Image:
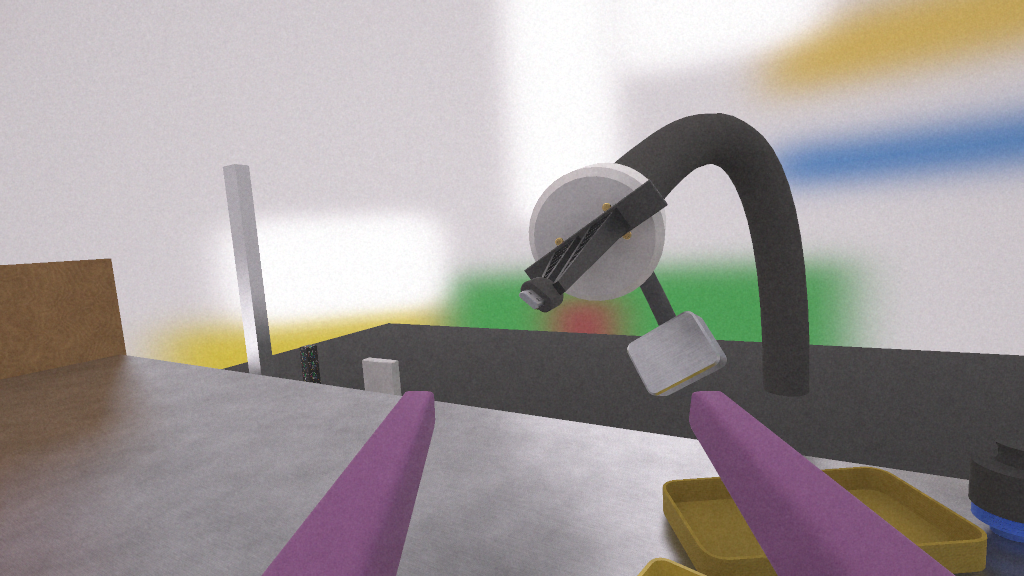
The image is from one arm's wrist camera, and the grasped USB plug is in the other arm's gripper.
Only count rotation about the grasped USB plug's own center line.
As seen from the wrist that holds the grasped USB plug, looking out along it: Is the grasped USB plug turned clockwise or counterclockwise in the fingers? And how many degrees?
18.6° clockwise
